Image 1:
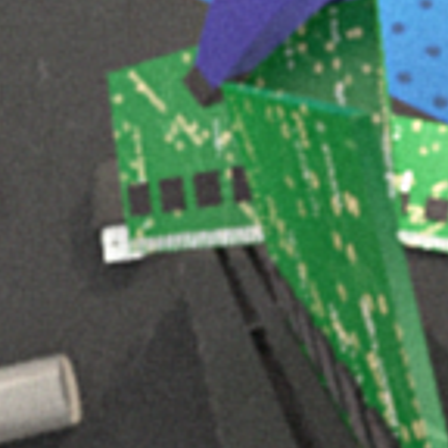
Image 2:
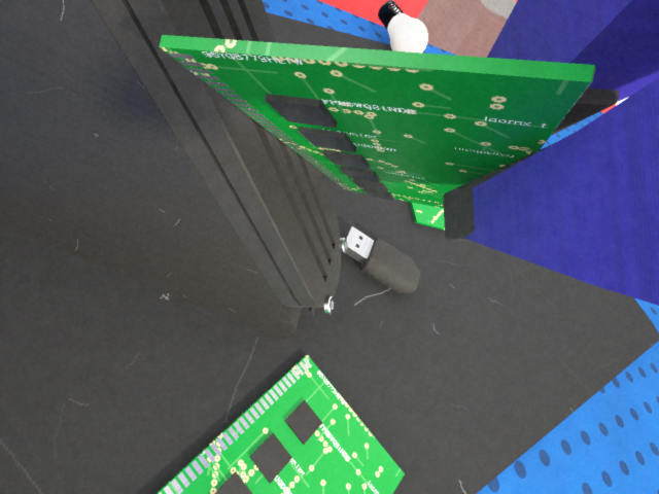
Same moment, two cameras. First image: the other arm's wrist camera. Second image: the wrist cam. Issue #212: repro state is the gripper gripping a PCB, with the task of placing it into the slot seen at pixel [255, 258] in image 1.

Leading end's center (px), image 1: [248, 243]
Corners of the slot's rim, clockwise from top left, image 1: [229, 225], [239, 223], [293, 307], [279, 312]
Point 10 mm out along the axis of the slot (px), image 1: [243, 218]
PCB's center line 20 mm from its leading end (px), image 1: [238, 161]
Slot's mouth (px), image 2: [278, 135]
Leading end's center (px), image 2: [296, 149]
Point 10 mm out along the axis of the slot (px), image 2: [317, 129]
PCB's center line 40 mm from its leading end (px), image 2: [464, 176]
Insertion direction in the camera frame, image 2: [-0.95, 0.03, 0.33]
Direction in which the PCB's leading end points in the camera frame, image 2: [-0.93, -0.22, 0.30]
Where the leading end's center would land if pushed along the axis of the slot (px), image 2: [285, 150]
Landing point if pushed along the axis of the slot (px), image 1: [251, 254]
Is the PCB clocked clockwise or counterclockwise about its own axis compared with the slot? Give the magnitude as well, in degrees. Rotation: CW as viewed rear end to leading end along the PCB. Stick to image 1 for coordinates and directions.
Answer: Counterclockwise, 39°
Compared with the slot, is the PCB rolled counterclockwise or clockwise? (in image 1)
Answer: Counterclockwise
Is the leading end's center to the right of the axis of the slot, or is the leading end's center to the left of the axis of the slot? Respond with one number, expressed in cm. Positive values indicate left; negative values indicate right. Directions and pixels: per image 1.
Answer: 0.07
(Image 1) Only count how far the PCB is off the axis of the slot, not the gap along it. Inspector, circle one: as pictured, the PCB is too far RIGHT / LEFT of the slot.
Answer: Left
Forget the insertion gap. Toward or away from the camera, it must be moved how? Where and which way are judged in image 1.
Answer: Toward the camera
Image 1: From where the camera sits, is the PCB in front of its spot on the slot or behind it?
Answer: behind
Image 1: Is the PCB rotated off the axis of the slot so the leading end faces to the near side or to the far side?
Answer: Near side
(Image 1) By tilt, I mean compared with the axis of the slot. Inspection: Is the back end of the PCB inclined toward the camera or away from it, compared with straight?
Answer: The back end is inclined 11° away from the camera.
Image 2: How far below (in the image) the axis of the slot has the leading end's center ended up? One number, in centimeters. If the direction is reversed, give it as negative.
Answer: 0.38
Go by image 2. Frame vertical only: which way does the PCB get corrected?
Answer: Toward the top
